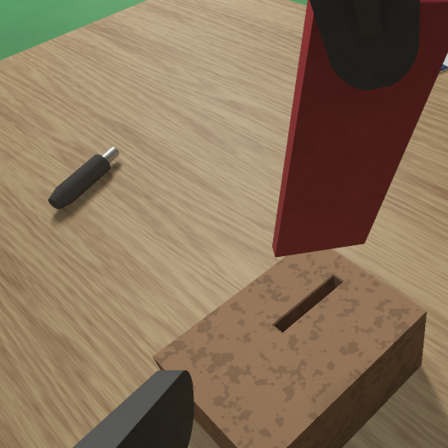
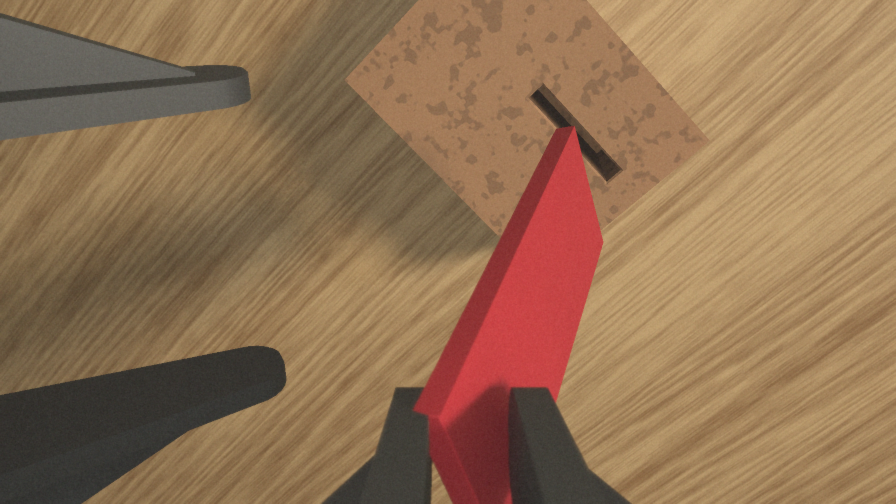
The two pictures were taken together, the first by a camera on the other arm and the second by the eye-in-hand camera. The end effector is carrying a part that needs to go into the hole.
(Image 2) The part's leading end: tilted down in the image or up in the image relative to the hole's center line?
up
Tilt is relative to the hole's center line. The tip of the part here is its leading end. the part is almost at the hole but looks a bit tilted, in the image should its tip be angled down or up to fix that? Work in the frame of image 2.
its tip should be angled down.
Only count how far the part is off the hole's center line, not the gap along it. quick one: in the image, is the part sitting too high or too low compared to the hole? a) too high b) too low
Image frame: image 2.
b
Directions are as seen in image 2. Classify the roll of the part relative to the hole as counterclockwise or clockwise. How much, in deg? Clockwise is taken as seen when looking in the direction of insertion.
clockwise, 29°
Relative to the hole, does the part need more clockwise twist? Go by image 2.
No.
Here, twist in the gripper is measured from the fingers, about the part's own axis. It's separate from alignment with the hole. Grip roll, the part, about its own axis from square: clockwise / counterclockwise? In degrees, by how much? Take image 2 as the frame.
counterclockwise, 19°
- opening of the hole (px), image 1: [309, 302]
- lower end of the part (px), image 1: [319, 245]
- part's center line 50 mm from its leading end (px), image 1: [358, 110]
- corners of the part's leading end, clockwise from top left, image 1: [272, 246], [360, 233], [364, 244], [274, 257]
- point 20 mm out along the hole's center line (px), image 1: [301, 258]
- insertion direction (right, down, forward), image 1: [0.08, 0.67, 0.74]
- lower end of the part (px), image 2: [580, 187]
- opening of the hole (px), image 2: [575, 134]
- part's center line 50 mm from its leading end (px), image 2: [515, 358]
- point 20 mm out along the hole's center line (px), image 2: [580, 154]
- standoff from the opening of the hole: 24.6 mm
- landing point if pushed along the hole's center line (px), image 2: [574, 158]
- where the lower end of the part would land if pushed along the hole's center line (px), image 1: [326, 300]
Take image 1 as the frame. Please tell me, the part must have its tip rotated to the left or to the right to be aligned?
To the right.
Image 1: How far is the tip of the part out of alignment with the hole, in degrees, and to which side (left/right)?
12 degrees, left
